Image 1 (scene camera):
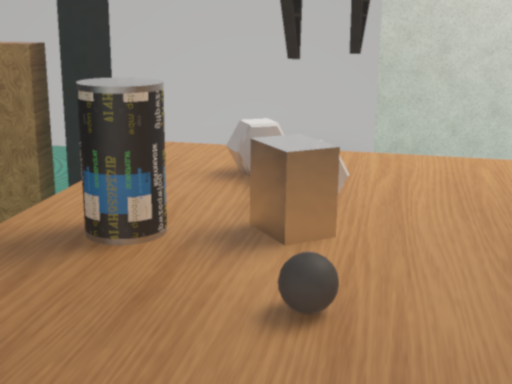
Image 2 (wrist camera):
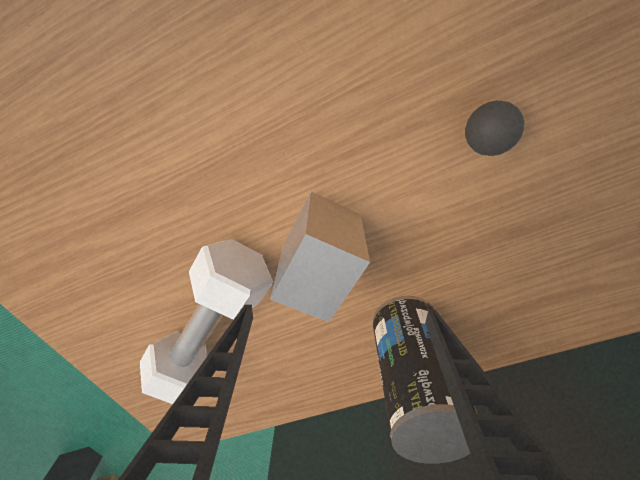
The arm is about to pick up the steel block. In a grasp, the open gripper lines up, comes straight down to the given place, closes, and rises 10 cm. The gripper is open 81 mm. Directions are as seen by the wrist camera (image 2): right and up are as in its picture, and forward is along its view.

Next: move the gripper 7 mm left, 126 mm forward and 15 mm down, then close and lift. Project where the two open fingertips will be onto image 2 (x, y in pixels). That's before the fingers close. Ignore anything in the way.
(274, 297) and (371, 300)

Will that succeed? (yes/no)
no
